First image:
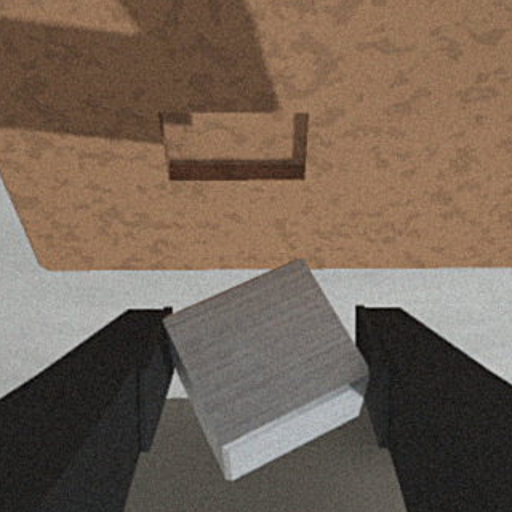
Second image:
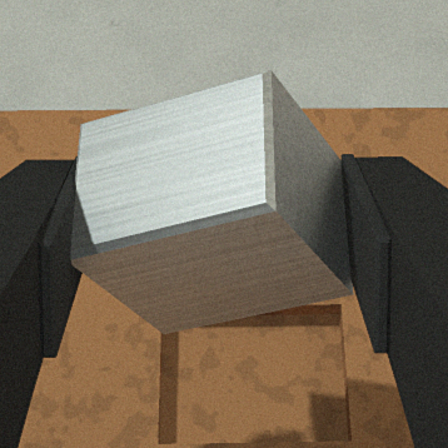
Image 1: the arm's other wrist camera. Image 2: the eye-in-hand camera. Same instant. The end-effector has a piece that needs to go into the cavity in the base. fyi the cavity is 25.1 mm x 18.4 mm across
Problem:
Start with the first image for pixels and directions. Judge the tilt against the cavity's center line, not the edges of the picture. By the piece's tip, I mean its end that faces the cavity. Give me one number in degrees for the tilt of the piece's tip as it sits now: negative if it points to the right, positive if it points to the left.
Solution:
+26.4°
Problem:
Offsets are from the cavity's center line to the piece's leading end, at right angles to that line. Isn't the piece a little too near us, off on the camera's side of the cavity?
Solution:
No
